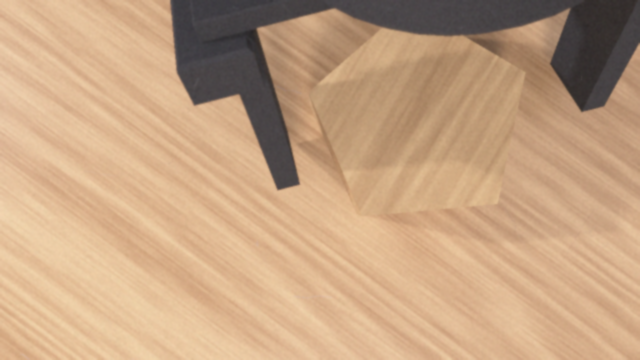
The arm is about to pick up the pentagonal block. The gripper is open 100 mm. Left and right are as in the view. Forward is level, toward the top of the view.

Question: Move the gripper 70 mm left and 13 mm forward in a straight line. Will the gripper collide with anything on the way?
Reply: Yes.
